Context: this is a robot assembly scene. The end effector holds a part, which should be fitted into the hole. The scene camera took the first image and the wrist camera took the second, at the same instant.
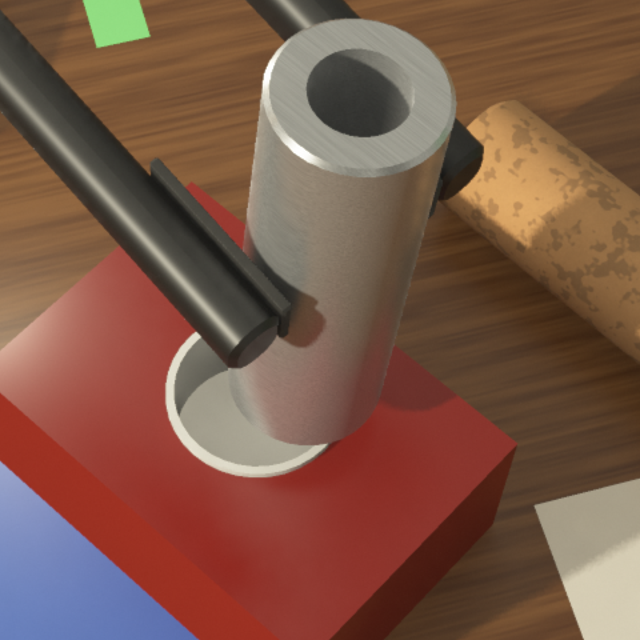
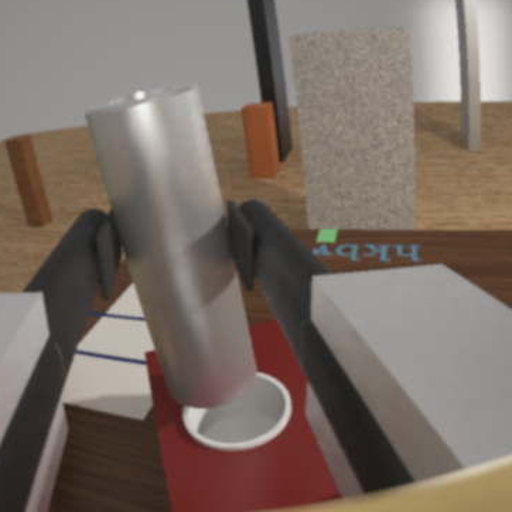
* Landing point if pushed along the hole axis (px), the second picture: [215, 396]
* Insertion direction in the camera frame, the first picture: [-0.02, 0.48, 0.88]
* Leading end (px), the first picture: [305, 376]
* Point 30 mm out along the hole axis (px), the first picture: [259, 317]
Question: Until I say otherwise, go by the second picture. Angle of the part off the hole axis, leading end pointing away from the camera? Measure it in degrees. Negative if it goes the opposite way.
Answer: -1
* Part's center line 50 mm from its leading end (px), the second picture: [176, 243]
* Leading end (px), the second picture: [211, 377]
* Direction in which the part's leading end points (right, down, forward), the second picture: [0.20, 0.91, 0.37]
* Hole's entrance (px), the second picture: [236, 406]
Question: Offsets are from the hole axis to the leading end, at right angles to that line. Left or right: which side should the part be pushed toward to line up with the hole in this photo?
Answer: right
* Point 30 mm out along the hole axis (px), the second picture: [224, 335]
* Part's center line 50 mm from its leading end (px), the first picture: [331, 239]
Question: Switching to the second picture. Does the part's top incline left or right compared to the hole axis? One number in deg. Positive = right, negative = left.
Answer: -3
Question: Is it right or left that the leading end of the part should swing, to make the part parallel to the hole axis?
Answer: Left
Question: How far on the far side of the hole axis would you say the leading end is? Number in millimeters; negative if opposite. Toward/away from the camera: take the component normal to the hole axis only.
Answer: 7
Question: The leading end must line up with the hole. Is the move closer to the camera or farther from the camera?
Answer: Closer
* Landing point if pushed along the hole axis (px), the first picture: [303, 396]
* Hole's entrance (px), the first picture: [256, 391]
